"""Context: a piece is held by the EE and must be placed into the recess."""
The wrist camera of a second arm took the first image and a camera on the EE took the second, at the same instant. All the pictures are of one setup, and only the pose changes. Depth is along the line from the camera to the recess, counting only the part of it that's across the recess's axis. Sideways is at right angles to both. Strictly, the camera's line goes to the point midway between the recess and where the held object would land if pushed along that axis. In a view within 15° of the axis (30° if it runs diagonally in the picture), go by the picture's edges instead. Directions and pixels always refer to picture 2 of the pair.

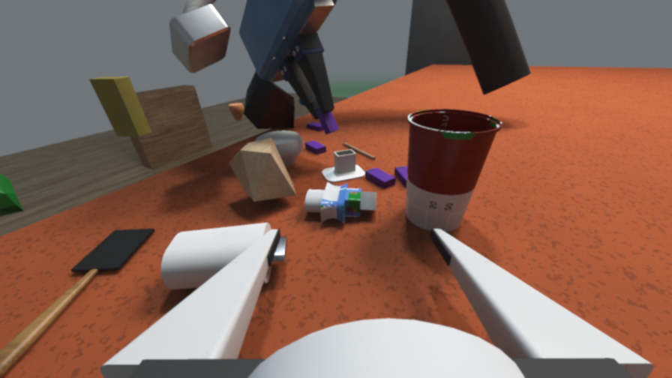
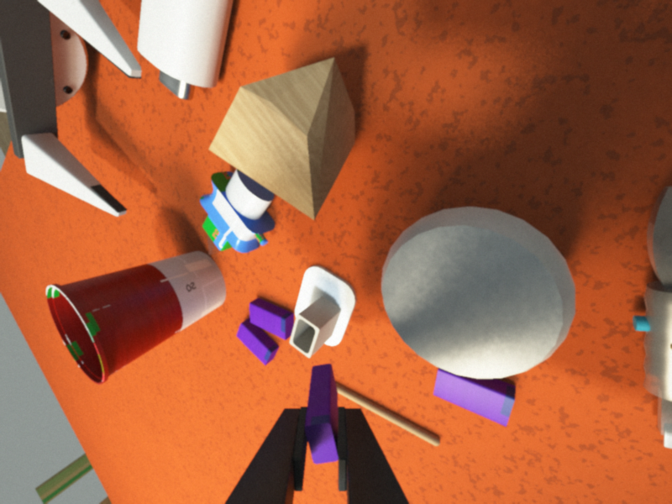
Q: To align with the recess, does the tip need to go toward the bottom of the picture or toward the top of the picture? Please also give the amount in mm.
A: Up, 20.0 mm
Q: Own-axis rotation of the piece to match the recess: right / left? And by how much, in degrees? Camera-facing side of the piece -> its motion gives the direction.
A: Right, 29.6 deg
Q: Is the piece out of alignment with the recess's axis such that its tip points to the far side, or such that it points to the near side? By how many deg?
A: Far side, 24.1 deg
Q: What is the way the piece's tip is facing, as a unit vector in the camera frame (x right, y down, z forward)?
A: [0.00, -0.27, 0.96]
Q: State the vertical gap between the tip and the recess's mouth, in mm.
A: 16.5 mm

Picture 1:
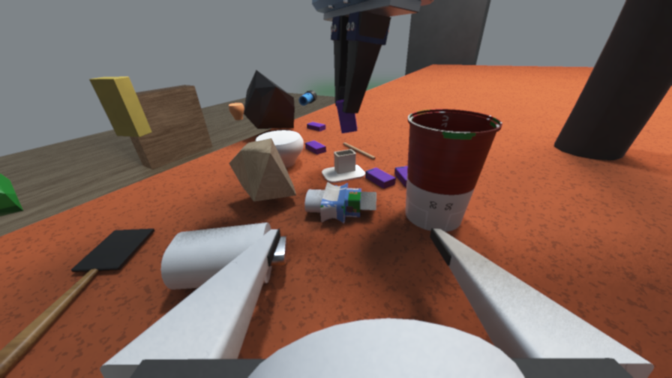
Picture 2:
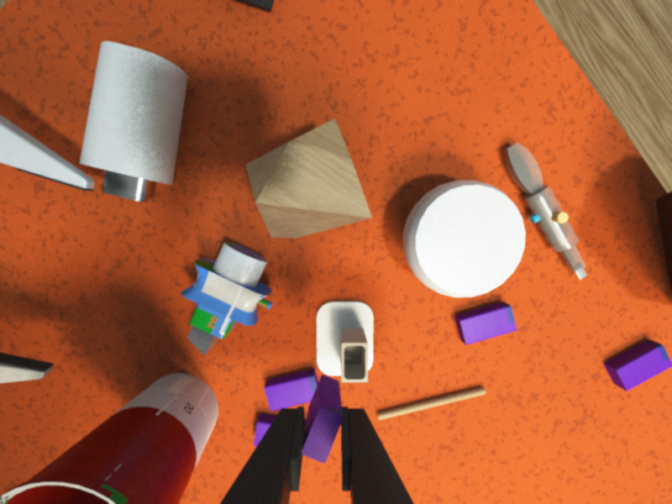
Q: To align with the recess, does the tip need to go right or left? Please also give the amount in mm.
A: Right, 14.6 mm
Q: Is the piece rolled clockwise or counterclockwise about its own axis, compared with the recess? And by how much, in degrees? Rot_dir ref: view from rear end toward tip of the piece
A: Clockwise, 22.8 deg
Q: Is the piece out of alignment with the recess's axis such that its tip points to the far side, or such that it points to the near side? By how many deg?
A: Far side, 9.4 deg
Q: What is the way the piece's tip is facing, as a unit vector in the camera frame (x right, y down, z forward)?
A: [-0.02, 0.05, 1.00]
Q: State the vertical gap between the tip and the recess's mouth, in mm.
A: 27.9 mm

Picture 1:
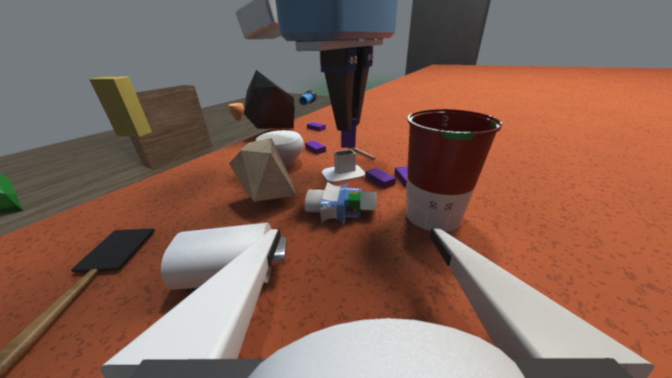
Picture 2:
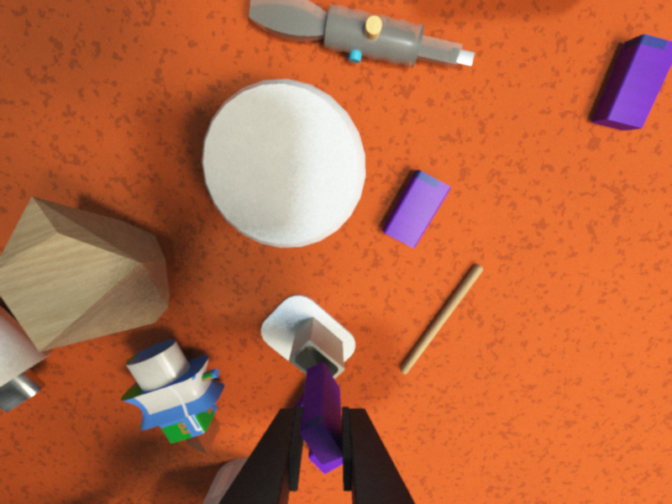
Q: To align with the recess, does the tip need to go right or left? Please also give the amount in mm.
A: Left, 3.3 mm
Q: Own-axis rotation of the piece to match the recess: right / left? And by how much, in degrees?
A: Left, 19.9 deg
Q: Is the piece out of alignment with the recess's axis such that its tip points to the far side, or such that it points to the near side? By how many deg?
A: Near side, 1.3 deg
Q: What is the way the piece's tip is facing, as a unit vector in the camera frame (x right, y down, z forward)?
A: [-0.02, -0.29, 0.96]
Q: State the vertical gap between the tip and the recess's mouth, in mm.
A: 6.3 mm

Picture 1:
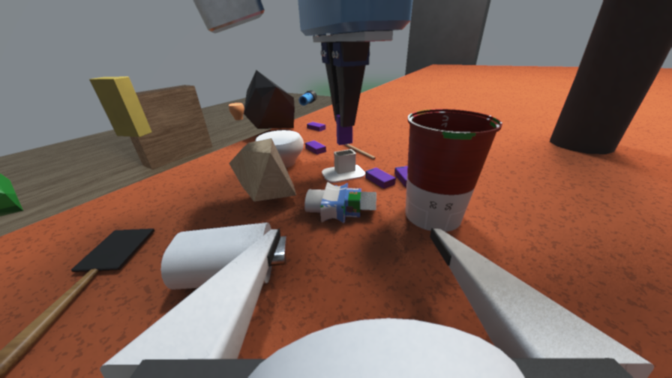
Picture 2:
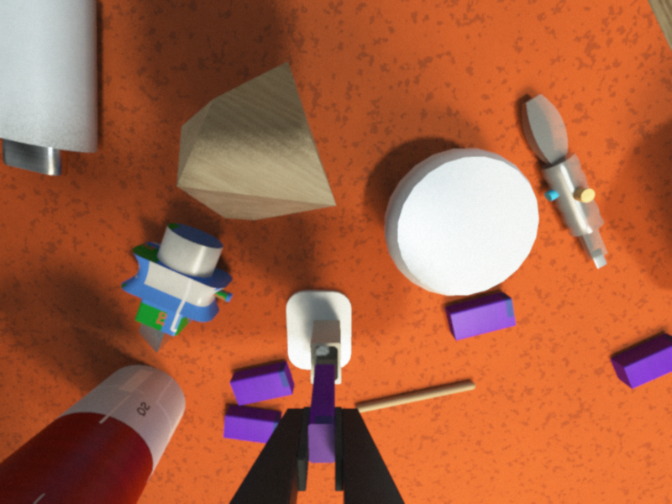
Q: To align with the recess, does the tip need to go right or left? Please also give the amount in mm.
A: 0.0 mm
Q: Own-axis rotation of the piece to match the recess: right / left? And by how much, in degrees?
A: 0.0 deg
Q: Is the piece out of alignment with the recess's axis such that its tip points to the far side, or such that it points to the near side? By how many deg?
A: 0.0 deg
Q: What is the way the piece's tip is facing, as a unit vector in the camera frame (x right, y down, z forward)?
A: [0.00, -0.27, 0.96]
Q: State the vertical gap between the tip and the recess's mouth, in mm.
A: 10.7 mm
